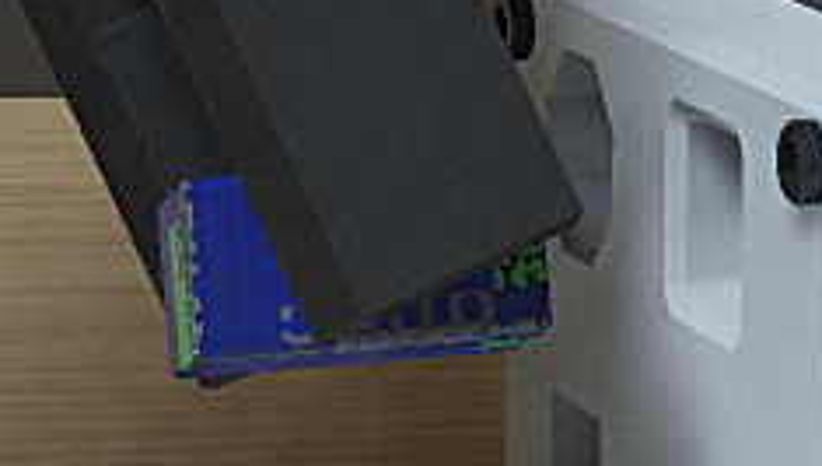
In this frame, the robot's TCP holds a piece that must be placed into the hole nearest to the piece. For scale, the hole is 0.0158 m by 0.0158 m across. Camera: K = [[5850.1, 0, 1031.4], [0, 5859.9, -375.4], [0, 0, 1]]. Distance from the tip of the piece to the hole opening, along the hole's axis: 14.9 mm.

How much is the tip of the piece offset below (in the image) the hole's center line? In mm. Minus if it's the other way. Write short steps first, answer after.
Tip at (526, 252), hole at (702, 222)
Gap along the axis ≈ 14.9 mm
Pushed straight in, it lands at (695, 241)
Its miss has a component of 18.0 px down in the image
Scale that way ≈ 12.1 px/mm
Offset = 18.0 / 12.1 = 1.5 mm
Answer: 1.5
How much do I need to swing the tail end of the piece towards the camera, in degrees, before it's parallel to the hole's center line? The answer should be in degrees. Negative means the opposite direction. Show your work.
Tip at (526, 252)
20 mm back along its center line: (285, 271)
If it were straight, that would be at (290, 267)
The difference has a component of 6.3 px farther from the camera
At about 3.42 px/mm, that's 6.3 / 3.42 = 1.8 mm
Its tail end leans asin(1.8 / 20) = 5° that way, so its tip points closer to the camera
Answer: 5
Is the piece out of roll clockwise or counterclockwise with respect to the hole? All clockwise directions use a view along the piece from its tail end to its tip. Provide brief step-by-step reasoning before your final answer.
Across its tip, its midline runs from (517, 163) to (534, 341)
Matched to the hole, that would run from (524, 164) to (528, 339)
So it's rolled about 19° counterclockwise
Answer: counterclockwise
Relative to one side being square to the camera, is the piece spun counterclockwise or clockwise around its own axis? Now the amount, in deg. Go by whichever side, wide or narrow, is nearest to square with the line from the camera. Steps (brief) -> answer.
Across its tip, its midline runs from (517, 163) to (534, 341)
Square to the camera, that would run from (519, 162) to (532, 341)
So it's rolled about 6° counterclockwise
Answer: 6° counterclockwise
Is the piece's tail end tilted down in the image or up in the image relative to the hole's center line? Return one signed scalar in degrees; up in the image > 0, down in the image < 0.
-1
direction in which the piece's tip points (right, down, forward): [0.95, -0.05, 0.31]
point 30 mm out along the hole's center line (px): (354, 244)
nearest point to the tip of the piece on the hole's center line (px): (532, 233)
